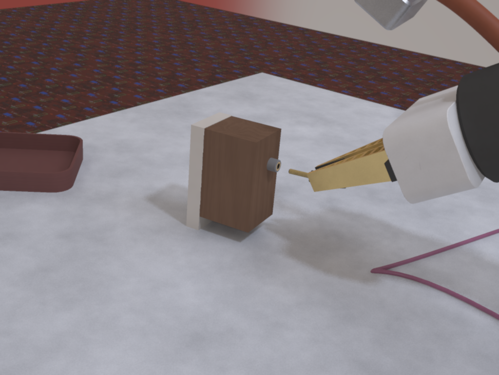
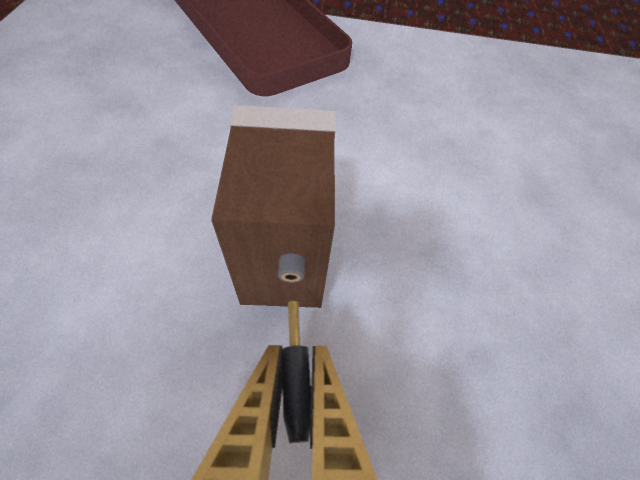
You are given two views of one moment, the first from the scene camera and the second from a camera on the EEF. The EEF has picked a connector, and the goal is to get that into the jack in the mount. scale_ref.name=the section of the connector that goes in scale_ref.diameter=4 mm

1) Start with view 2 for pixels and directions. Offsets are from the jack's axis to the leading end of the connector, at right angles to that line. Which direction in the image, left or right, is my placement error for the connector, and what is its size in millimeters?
Right, 1.4 mm

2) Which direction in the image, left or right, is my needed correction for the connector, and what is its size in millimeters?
Left, 1.4 mm

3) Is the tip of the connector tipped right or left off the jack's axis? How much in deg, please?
Left, 5°

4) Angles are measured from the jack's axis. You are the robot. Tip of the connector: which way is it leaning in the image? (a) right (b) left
b

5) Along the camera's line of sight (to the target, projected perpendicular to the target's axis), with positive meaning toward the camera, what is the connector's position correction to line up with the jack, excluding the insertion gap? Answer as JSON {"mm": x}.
{"mm": 1.9}

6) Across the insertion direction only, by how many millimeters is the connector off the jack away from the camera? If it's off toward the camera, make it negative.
+1.9 mm

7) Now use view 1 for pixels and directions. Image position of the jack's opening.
[278, 166]

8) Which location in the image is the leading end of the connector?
[289, 170]

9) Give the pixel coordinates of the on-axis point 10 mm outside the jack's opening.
[289, 169]

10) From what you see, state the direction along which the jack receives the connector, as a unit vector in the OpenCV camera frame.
[-0.87, -0.26, 0.42]

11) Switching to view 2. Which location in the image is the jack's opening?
[290, 277]

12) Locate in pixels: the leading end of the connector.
[293, 301]

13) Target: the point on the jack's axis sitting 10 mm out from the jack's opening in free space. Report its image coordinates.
[289, 301]

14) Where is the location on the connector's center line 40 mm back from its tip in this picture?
[297, 418]

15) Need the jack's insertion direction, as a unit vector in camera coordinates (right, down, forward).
[0.02, -0.85, 0.53]

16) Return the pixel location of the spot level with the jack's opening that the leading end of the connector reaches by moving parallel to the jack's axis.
[294, 279]

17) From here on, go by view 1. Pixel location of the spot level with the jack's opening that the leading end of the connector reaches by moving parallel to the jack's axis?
[278, 168]
